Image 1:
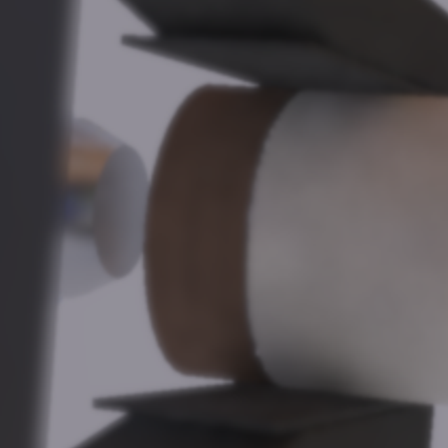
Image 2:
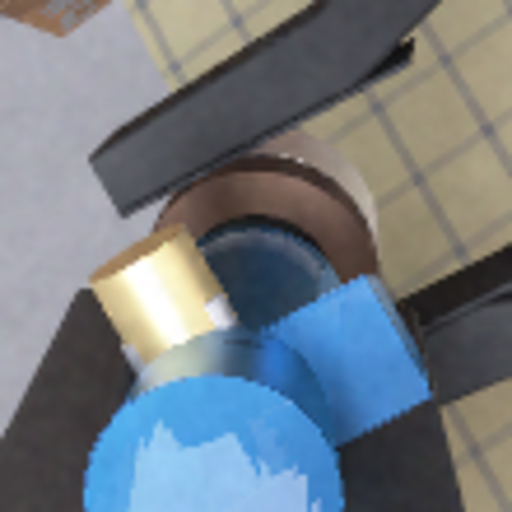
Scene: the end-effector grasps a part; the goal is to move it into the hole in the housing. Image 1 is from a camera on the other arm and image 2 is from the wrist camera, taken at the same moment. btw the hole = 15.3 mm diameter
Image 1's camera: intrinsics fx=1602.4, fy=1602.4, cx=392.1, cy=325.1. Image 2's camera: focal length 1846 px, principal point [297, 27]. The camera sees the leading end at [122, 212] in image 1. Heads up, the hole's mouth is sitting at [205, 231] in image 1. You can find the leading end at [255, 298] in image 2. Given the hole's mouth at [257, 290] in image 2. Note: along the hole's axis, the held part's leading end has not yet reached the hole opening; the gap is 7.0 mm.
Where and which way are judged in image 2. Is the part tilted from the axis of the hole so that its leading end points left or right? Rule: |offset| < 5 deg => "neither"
neither
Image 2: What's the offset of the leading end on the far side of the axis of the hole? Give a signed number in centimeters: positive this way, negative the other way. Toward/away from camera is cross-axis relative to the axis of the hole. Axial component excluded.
-0.13
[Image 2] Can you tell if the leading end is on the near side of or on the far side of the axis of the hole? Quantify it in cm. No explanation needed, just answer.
0.13 cm to the near side
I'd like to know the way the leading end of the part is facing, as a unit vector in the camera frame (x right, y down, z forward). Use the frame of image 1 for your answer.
[0.96, 0.09, -0.26]
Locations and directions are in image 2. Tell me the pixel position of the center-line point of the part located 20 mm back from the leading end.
[241, 365]
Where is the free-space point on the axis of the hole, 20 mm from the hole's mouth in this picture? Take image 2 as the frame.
[242, 353]
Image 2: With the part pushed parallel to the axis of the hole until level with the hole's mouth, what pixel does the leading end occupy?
[260, 278]
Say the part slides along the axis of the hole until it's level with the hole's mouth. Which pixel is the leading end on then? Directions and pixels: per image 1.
[202, 218]
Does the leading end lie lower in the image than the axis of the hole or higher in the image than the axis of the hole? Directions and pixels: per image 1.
Higher
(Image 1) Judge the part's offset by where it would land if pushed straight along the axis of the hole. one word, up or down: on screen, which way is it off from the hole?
up
